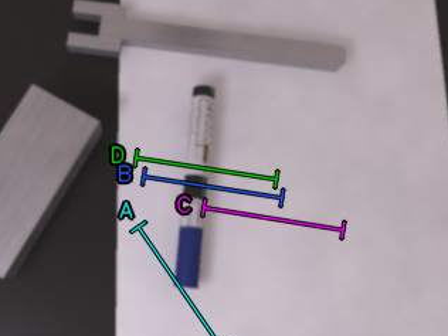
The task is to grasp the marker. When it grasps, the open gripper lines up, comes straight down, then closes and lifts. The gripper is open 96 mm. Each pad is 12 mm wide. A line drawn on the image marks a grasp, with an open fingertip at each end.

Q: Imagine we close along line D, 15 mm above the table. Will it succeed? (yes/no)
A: no
